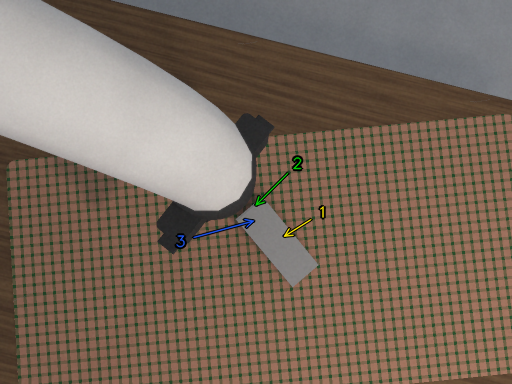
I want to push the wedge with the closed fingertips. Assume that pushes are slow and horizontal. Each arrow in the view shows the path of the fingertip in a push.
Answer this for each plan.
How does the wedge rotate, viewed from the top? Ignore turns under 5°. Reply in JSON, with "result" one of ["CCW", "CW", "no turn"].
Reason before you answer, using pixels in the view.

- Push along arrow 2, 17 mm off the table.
Center of mass: (270, 233)
Path: (287, 173) to (256, 204)
Looking along the push, its line passes 30 mm right of the center of mass.
Pushing on the right turns it counterclockwise.
Answer: {"result": "CCW"}
